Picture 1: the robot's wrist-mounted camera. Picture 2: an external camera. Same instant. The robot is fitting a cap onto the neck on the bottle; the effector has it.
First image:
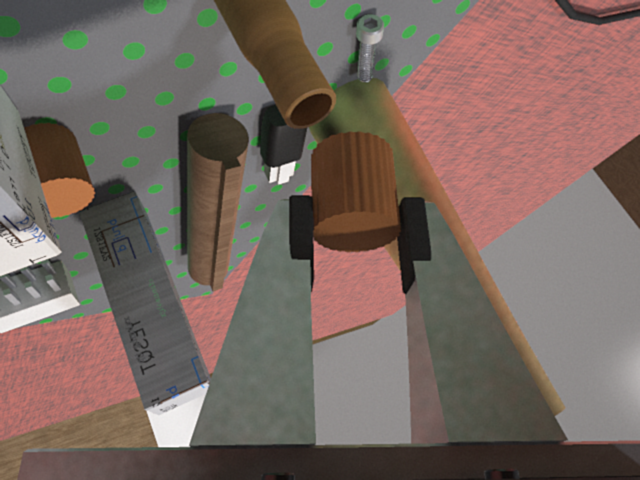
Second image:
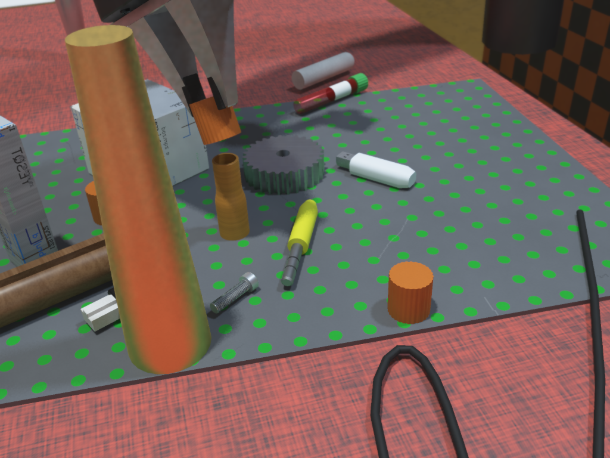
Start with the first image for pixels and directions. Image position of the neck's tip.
x=311, y=110
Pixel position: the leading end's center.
x=351, y=157
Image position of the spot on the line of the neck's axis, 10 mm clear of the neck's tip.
x=329, y=141
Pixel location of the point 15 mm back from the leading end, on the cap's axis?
x=354, y=210
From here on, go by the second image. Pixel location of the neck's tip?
x=225, y=158
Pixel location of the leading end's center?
x=222, y=138
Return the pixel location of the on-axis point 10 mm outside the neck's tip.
x=222, y=141
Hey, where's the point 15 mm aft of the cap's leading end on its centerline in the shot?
x=212, y=109
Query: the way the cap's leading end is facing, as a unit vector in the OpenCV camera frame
[0.31, 0.92, 0.25]
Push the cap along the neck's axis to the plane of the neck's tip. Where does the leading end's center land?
x=225, y=163
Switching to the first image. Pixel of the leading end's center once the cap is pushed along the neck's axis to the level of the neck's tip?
x=325, y=112
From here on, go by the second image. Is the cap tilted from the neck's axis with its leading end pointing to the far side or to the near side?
near side
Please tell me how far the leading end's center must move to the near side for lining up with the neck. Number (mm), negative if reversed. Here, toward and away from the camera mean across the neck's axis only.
-5.3
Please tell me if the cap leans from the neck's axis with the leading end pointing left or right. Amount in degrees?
12.1° right
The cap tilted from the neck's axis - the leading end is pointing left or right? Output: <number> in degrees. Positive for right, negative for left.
+12.1
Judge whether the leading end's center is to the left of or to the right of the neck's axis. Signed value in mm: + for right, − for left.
0.0
